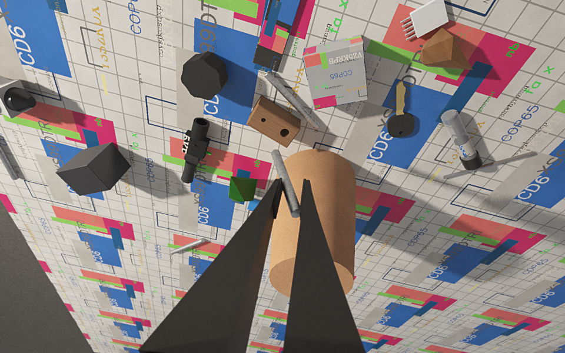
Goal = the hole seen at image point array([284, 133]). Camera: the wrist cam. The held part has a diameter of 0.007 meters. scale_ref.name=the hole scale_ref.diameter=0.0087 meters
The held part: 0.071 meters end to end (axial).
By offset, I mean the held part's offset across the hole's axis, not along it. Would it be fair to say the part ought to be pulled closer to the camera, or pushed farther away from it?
pushed
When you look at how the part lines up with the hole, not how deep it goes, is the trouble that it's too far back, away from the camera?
No
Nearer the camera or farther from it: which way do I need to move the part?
Farther from it.
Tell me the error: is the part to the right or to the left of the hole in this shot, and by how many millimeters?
To the left, 5 millimeters
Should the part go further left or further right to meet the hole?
right
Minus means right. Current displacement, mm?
5 mm
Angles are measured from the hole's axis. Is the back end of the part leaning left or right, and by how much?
Right, 15.1°
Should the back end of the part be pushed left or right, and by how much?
Left, 15.1°
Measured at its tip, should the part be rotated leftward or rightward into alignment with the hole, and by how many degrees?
Rightward, 15.1°
